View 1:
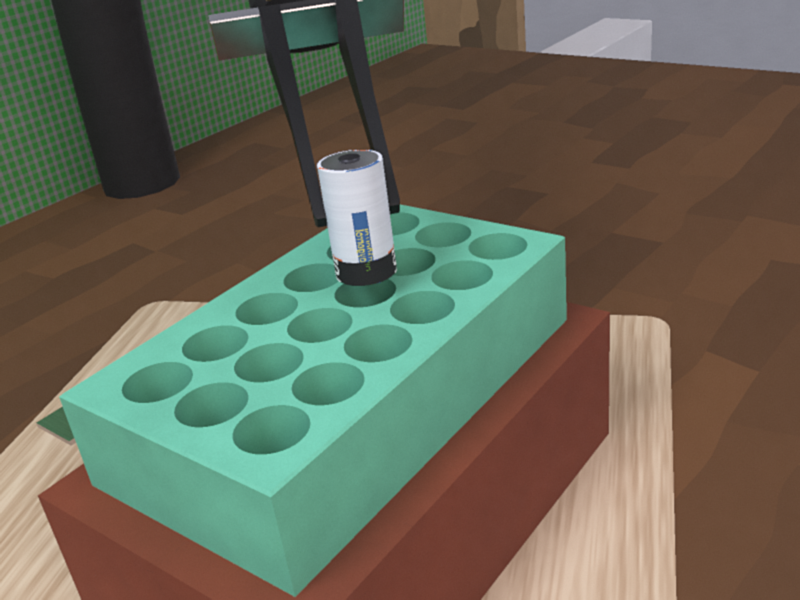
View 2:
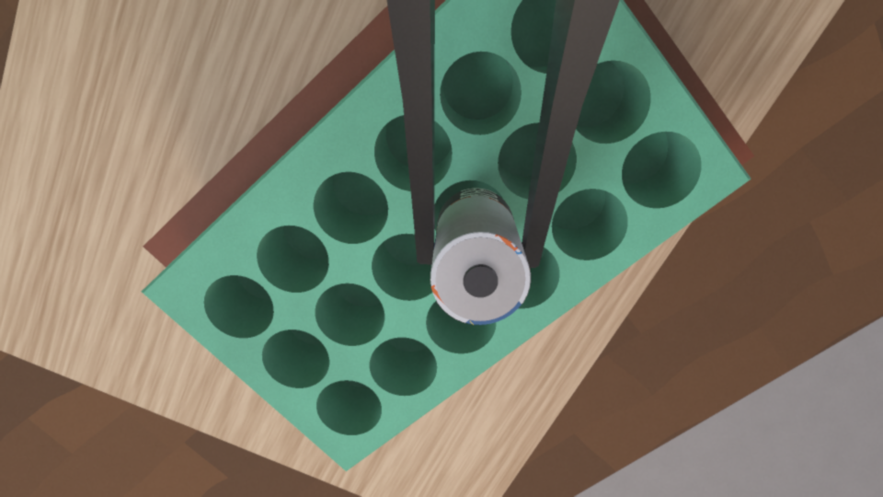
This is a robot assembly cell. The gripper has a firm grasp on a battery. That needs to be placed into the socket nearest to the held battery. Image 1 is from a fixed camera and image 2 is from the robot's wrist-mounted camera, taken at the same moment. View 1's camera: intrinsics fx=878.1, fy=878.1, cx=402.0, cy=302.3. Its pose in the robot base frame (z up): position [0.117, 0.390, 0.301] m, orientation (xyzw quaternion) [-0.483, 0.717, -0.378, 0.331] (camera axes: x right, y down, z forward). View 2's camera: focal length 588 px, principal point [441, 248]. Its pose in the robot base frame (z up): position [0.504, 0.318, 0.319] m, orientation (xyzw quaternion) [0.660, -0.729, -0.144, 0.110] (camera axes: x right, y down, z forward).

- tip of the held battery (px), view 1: [366, 272]
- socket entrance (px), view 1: [365, 291]
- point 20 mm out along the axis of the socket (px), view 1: [359, 249]
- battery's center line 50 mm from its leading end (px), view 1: [349, 160]
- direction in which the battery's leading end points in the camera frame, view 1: [0.12, 0.88, 0.47]
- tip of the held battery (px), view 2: [475, 225]
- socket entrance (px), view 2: [470, 217]
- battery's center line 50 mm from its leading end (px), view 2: [480, 280]
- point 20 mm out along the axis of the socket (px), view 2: [471, 235]
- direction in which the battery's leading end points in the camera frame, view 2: [0.03, -0.32, 0.95]
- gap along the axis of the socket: 8.9 mm
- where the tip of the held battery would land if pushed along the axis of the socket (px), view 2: [474, 217]
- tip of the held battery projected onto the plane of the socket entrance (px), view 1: [369, 290]

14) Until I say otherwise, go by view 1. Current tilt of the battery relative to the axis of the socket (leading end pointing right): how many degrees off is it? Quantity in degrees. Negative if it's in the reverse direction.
0

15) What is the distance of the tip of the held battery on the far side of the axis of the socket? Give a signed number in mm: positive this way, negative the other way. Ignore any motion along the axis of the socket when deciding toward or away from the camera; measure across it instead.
0.1

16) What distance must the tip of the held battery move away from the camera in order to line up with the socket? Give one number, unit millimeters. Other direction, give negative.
-0.1

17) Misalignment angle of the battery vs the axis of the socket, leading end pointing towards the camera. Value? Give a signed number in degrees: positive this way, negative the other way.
2

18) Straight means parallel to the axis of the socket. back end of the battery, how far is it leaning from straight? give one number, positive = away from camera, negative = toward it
+2°

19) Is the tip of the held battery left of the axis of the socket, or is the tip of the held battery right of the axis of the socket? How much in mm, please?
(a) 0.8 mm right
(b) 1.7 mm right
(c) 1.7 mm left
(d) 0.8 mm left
b

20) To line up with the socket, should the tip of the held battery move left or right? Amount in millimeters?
left, 1.7 mm
